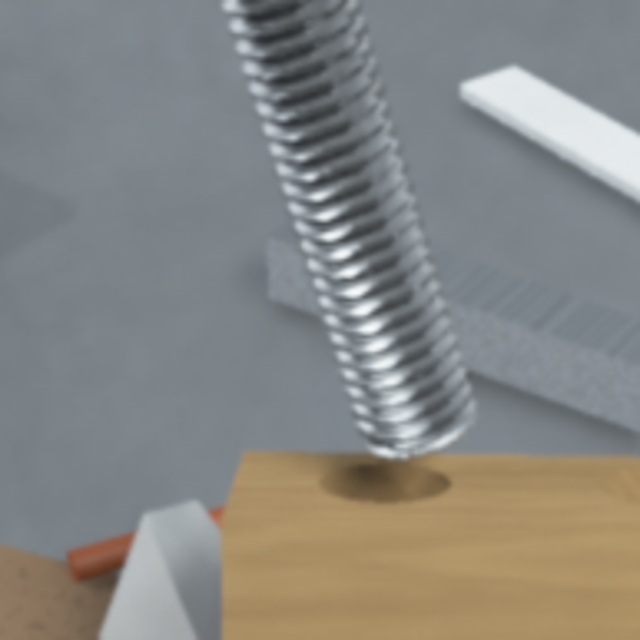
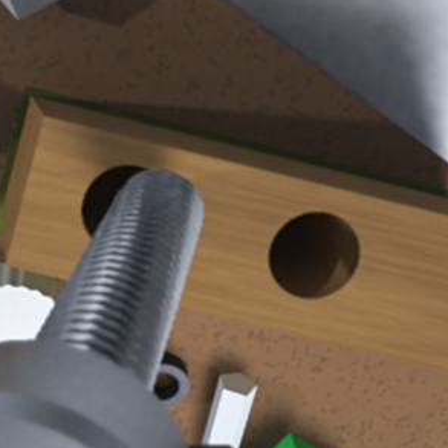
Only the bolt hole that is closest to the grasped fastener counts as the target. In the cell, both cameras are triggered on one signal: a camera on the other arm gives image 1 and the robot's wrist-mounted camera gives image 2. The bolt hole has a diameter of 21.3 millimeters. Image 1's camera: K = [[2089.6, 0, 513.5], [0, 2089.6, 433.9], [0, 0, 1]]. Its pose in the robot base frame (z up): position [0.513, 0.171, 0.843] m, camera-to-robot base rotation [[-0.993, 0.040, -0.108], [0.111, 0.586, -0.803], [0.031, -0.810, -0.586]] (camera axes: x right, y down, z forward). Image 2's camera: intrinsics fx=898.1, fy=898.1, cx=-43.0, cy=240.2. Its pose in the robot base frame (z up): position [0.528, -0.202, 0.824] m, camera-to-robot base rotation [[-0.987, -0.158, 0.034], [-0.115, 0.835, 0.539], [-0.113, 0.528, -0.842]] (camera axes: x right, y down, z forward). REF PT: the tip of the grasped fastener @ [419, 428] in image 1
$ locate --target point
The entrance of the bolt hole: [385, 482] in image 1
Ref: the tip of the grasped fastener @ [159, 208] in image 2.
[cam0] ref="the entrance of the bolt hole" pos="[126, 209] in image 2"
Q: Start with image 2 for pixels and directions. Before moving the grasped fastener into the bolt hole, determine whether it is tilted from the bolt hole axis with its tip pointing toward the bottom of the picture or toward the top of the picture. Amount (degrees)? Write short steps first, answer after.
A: Tip at [159, 208]
50 mm back along its center line: [117, 305]
If it were straight, that would be at [212, 264]
The difference has a component of 47.5 px toward the bottom of the picture
At about 5.53 px/mm, that's 47.5 / 5.53 = 8.6 mm
Its rear end leans asin(8.6 / 50) = 10° that way, so its tip points toward the top of the picture
So: up, 10 degrees
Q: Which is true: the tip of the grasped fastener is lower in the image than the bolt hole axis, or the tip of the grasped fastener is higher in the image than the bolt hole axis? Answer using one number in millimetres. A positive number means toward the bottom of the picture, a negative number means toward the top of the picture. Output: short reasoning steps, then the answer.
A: Tip at [159, 208], bolt hole at [126, 209]
Gap along the axis ≈ 8.4 mm
Pushed straight in, it lands at [153, 201]
Its miss has a component of 8.0 px toward the top of the picture
Scale that way ≈ 4.19 px/mm
Offset = 8.0 / 4.19 = 1.9 mm
So: -1.9
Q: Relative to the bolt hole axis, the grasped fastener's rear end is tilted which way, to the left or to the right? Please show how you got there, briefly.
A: Tip at [159, 208]
50 mm back along its center line: [117, 305]
If it were straight, that would be at [212, 264]
The difference has a component of 88.9 px to the left
At about 5.78 px/mm, that's 88.9 / 5.78 = 15.4 mm
Its rear end leans asin(15.4 / 50) = 18° that way, so its tip points to the right
So: left
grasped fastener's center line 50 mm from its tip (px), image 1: [335, 150]
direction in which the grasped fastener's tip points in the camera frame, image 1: [0.23, 0.83, 0.50]
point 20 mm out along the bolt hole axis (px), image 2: [140, 227]
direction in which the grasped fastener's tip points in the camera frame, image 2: [0.34, -0.37, 0.86]
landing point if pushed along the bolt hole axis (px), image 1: [419, 477]
